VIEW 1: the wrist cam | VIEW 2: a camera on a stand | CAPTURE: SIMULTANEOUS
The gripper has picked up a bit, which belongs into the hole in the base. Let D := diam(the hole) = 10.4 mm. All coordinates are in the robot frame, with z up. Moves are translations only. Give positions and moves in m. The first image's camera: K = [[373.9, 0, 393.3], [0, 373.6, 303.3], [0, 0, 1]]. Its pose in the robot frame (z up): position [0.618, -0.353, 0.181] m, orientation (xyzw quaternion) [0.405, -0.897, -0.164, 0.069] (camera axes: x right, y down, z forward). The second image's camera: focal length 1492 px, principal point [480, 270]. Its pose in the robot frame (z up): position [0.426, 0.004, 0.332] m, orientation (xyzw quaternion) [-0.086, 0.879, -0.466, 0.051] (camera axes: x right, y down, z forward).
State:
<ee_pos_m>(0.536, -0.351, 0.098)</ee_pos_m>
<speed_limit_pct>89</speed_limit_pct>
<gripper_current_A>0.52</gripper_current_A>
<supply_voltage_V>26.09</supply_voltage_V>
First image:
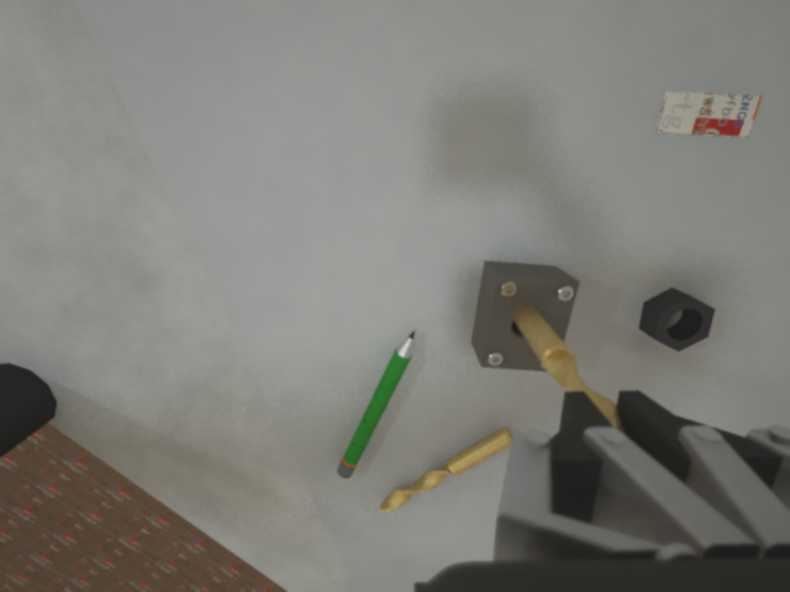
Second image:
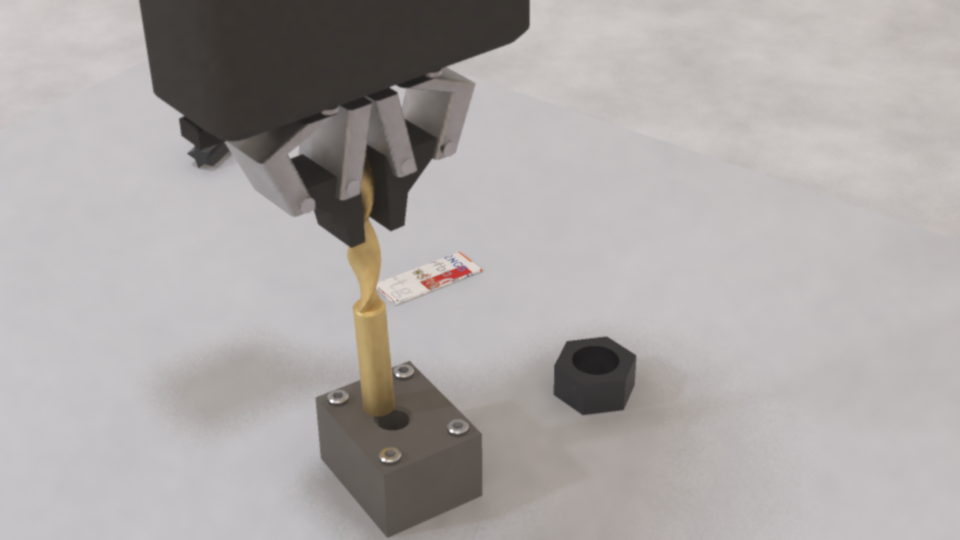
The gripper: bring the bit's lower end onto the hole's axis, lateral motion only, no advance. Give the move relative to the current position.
(-0.005, 0.003, 0.000)
